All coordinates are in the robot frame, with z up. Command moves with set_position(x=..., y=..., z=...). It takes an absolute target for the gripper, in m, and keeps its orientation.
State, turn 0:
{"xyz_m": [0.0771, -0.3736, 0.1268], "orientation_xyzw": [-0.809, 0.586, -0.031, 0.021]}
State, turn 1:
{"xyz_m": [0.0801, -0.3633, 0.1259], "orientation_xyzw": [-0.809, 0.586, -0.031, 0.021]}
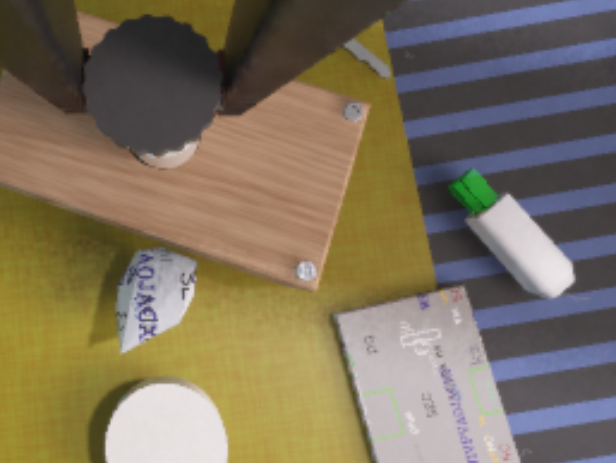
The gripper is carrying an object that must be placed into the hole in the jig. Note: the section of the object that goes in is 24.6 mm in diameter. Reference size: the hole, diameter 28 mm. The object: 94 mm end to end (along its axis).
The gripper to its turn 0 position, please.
set_position(x=0.0771, y=-0.3736, z=0.1268)

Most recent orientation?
[-0.809, 0.586, -0.031, 0.021]
